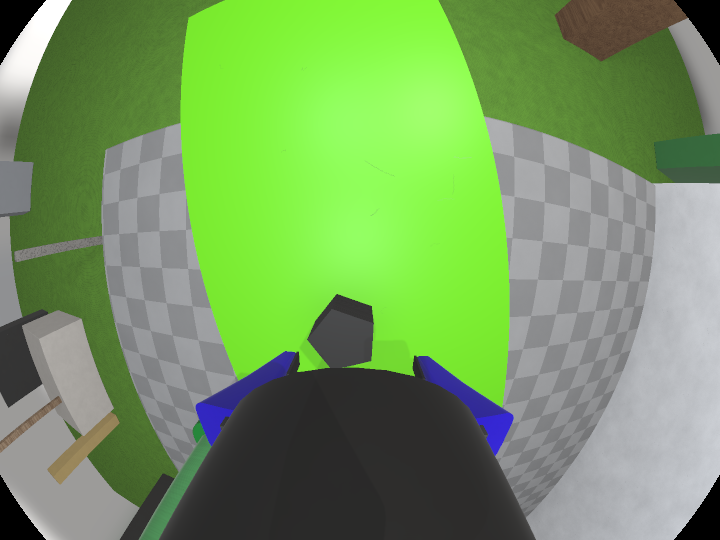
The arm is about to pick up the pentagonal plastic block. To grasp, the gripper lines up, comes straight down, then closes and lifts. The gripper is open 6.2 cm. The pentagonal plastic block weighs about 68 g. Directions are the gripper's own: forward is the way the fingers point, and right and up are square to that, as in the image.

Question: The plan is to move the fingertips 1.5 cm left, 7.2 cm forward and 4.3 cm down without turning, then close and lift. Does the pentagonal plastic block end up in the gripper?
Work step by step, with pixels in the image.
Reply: Open fingertips: (303, 357) and (374, 360)
Their height above the table: 2.6 cm
Way in: clear.
The fingers overlap it by 1.4 cm from their tips.
They only catch its edge, so the first finger pushes it aside.
Answer: No
